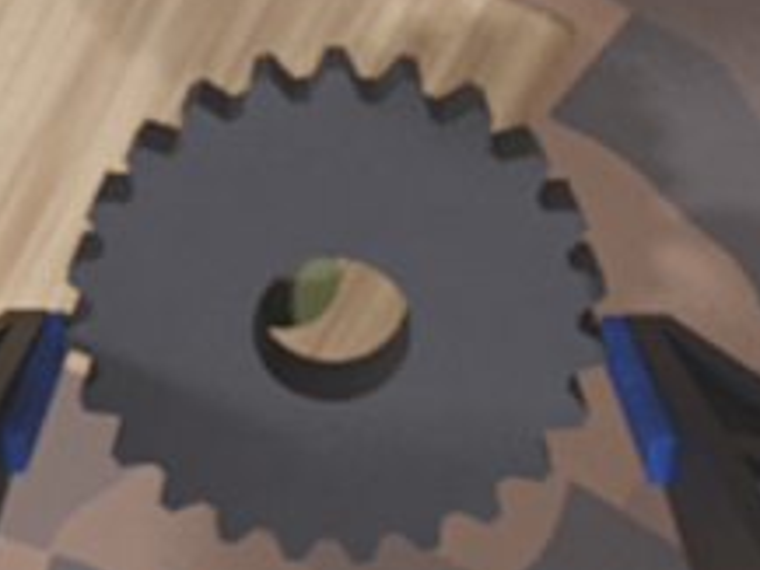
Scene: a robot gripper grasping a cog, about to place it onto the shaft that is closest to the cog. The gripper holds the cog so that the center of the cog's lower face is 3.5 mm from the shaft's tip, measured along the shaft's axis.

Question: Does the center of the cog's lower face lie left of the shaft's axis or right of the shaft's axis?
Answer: Right

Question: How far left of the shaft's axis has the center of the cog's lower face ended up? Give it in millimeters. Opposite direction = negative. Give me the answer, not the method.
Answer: -4

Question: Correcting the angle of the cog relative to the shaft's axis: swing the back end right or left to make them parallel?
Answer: Right

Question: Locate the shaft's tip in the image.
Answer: (284, 277)

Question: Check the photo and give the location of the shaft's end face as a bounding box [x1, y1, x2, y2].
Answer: [227, 224, 340, 329]

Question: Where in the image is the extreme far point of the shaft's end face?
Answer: (294, 328)

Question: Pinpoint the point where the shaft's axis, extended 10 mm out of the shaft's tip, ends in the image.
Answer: (291, 321)

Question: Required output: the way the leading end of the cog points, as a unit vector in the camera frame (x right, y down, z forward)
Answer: [0.08, -0.30, 0.95]

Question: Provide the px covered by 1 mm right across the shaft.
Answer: 10.7

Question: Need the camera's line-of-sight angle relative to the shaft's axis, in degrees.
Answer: 23°

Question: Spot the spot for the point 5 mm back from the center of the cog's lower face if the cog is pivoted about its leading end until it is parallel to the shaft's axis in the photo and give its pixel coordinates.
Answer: (336, 314)

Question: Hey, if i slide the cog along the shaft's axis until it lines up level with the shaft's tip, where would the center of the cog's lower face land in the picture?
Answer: (327, 277)

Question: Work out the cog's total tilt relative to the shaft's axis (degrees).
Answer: 6°
